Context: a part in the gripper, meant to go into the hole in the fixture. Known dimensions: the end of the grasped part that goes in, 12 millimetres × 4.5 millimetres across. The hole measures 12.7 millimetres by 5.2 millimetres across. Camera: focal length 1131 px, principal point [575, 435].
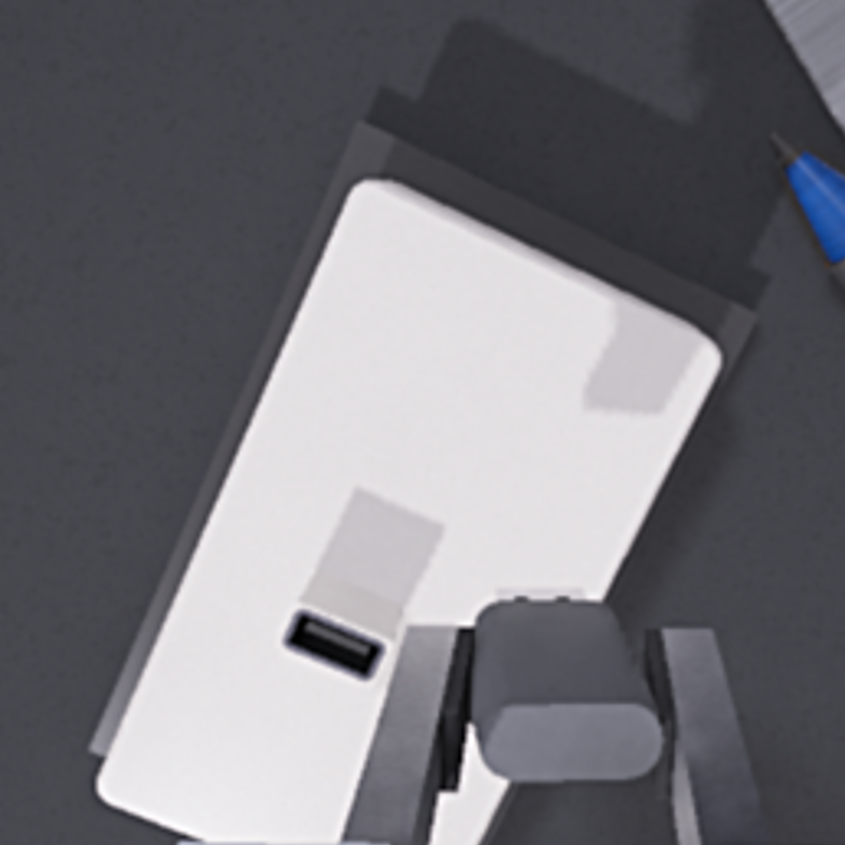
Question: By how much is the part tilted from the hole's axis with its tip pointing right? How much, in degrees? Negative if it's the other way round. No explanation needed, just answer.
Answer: -2
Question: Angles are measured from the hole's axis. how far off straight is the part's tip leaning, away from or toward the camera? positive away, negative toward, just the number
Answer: +7°
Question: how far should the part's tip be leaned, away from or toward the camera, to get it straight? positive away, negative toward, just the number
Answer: -7°
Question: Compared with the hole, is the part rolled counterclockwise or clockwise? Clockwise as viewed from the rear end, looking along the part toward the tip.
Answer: Counterclockwise
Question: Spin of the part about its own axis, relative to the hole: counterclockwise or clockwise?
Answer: Counterclockwise
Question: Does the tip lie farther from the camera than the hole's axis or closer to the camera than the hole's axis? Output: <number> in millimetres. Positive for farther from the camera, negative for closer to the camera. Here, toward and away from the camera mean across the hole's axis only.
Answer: -16.7
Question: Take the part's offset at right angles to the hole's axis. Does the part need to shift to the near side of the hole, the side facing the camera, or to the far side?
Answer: far
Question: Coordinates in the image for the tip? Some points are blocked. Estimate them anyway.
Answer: [539, 603]
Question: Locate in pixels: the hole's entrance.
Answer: [334, 645]
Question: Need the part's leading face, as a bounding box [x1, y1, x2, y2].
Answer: [494, 587, 583, 620]
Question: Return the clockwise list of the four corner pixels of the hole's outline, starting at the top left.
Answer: [300, 612], [381, 647], [367, 677], [286, 643]
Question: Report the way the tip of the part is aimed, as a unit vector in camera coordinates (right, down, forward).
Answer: [-0.09, -0.11, 0.99]
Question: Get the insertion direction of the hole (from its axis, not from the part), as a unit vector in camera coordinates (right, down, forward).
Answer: [-0.04, -0.21, 0.98]
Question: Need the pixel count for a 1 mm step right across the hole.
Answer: 6.9
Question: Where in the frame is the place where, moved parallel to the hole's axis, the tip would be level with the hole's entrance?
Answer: [538, 577]
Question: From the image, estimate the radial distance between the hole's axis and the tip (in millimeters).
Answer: 31.5 mm
